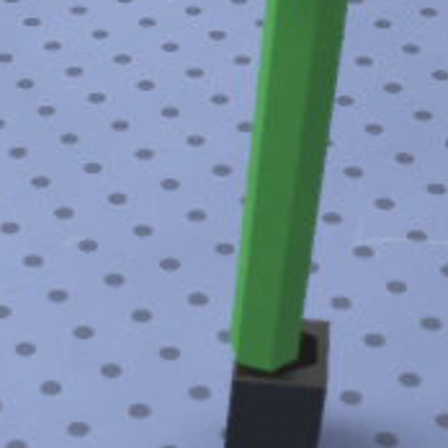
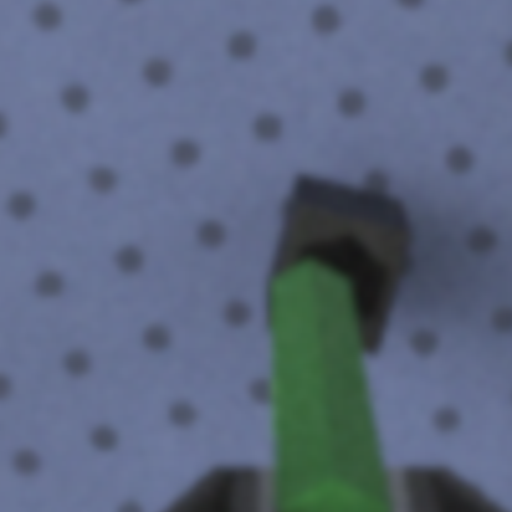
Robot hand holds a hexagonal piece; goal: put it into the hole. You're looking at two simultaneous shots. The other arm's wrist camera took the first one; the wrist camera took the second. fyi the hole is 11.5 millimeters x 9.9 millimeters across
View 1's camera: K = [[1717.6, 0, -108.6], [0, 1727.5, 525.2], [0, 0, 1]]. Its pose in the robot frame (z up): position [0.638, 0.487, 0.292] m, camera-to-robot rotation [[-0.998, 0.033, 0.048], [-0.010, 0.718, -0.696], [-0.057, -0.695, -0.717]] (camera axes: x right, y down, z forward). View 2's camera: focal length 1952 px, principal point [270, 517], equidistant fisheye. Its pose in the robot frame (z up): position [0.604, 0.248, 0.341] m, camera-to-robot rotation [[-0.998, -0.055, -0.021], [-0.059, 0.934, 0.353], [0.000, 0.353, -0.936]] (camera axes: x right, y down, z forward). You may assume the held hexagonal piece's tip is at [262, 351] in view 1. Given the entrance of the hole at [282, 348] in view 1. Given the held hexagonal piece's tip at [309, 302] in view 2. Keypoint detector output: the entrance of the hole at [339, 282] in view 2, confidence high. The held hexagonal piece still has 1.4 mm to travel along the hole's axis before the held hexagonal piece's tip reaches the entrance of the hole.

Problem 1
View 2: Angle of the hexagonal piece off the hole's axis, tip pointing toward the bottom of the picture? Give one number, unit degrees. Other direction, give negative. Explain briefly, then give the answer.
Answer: Tip at [309, 302]
50 mm back along its center line: [323, 437]
If it were straight, that would be at [320, 447]
The difference has a component of 9.9 px toward the top of the picture
At about 11.11 px/mm, that's 9.9 / 11.11 = 0.9 mm
Its tail end leans asin(0.9 / 50) = 1° that way, so its tip points toward the bottom of the picture
Final answer: 1
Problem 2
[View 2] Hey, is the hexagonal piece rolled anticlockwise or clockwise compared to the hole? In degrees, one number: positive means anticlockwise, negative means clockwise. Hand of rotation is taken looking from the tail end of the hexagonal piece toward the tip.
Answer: 14
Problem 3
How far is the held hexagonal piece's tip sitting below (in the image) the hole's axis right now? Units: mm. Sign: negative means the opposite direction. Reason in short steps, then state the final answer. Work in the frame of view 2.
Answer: Tip at [309, 302], hole at [339, 282]
Gap along the axis ≈ 1.4 mm
Pushed straight in, it lands at [309, 299]
Its miss has a component of 17.0 px toward the bottom of the picture
Scale that way ≈ 8.77 px/mm
Offset = 17.0 / 8.77 = 1.9 mm
Final answer: 1.9
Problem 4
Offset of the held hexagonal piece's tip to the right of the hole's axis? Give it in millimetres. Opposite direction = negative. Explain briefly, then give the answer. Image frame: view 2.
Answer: Tip at [309, 302], hole at [339, 282]
Gap along the axis ≈ 1.4 mm
Pushed straight in, it lands at [309, 299]
Its miss has a component of 29.9 px to the left
Scale that way ≈ 9.06 px/mm
Offset = 29.9 / 9.06 = 3.3 mm
Final answer: -3.3
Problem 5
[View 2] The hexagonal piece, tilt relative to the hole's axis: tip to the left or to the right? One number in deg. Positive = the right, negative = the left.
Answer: 0
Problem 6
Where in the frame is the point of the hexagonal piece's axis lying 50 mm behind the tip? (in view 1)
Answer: [303, 25]
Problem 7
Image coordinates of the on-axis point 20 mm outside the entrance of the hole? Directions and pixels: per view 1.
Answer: [298, 232]
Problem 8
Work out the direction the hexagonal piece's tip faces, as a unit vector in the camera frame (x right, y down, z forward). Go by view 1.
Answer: [0.05, 0.71, 0.70]
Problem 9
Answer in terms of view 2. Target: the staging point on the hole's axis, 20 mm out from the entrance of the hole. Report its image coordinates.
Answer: [345, 329]
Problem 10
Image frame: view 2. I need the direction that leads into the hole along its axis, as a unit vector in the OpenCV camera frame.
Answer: [0.00, -0.35, 0.94]
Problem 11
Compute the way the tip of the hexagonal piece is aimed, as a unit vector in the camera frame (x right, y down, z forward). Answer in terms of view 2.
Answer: [0.00, -0.34, 0.94]
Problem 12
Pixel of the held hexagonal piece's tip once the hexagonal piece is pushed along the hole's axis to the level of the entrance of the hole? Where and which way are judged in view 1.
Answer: [261, 358]
